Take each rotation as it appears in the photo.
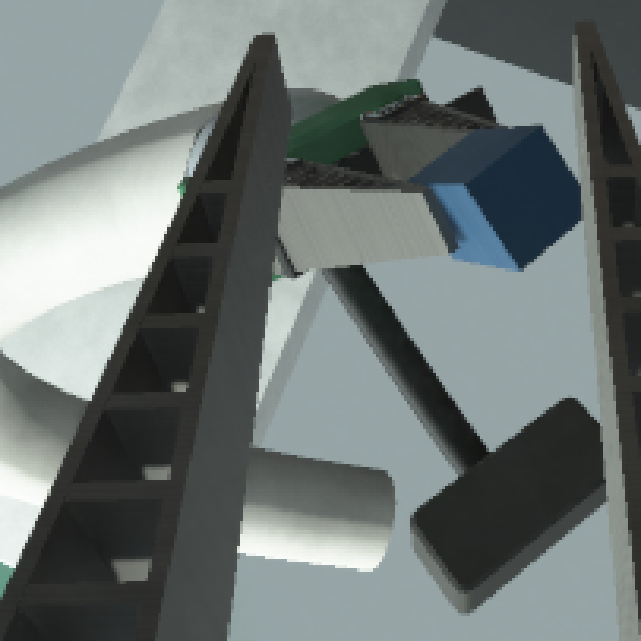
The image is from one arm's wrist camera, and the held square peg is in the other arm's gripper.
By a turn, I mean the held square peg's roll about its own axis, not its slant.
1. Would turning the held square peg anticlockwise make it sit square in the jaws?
no
